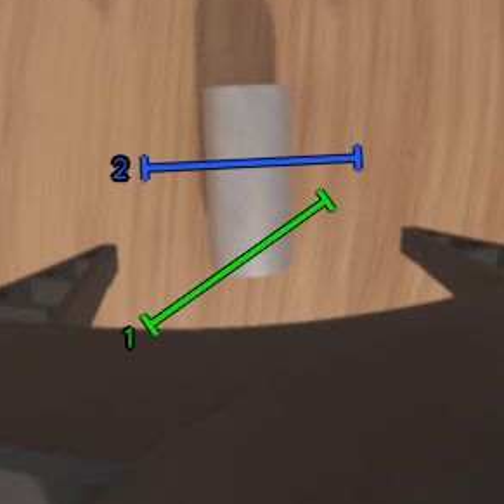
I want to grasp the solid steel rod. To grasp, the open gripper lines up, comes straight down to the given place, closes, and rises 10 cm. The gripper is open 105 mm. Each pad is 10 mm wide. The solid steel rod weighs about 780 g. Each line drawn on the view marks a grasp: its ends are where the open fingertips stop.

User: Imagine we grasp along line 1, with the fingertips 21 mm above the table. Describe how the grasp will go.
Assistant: It slips out as the fingers close.
